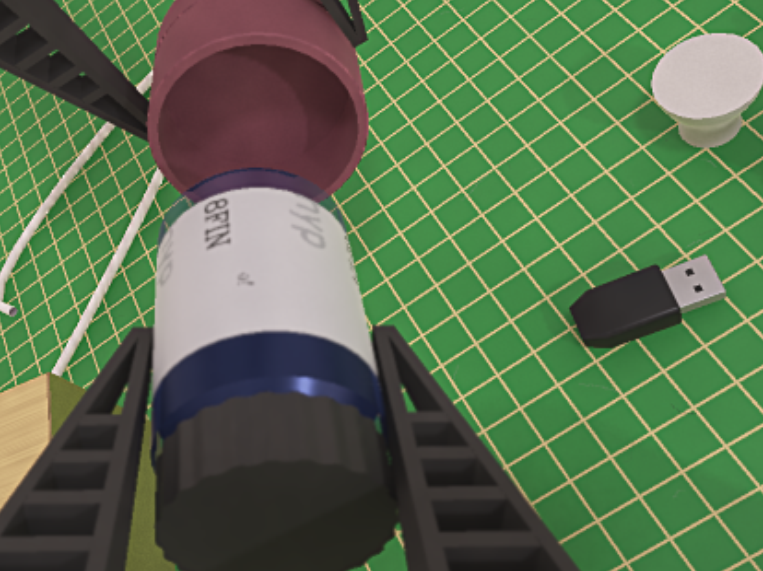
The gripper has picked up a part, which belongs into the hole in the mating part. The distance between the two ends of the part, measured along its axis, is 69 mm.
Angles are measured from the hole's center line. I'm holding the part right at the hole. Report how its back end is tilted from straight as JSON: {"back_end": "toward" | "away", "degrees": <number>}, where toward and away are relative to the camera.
{"back_end": "toward", "degrees": 2}

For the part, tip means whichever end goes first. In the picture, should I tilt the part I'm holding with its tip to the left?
No

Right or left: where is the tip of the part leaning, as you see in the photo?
left

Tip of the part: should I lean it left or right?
Right.

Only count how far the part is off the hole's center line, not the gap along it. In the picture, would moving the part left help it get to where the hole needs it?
No

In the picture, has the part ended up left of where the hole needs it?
Yes

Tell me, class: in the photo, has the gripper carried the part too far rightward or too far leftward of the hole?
It has carried it too far leftward.

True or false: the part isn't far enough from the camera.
False

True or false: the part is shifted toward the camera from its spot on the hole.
False
